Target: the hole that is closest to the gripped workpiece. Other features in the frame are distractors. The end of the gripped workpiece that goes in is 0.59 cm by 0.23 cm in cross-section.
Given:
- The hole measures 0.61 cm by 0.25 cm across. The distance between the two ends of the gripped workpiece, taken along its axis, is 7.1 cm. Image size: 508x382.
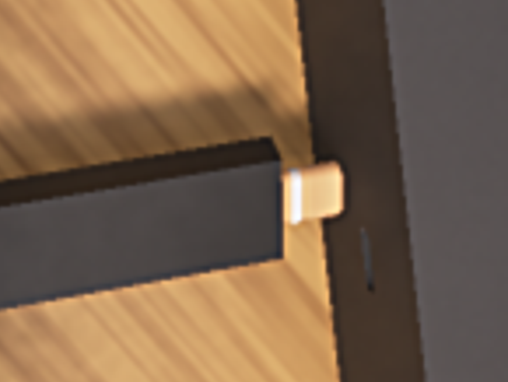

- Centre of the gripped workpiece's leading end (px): (337, 187)
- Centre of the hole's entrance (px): (367, 260)
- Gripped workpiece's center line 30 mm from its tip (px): (31, 240)
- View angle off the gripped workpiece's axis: 76°
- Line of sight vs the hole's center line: 75°
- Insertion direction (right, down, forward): [0.96, -0.13, 0.24]
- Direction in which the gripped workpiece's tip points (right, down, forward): [0.96, -0.15, 0.23]
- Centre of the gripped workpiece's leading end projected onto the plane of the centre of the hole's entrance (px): (342, 186)
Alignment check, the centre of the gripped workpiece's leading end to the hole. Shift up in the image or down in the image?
Down
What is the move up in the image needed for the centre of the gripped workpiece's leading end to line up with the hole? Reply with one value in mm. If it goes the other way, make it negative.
-7.4
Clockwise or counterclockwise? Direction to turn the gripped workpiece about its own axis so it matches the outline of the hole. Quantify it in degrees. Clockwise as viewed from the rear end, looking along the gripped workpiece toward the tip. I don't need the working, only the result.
Counterclockwise, 28°
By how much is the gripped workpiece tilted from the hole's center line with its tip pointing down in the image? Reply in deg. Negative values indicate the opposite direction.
-1
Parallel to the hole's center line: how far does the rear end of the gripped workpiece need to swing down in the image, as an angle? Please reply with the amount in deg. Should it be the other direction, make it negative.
-1
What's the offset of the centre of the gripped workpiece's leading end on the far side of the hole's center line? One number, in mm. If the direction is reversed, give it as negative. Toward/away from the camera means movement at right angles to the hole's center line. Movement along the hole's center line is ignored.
4.9
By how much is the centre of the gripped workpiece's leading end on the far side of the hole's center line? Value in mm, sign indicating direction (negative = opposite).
4.9
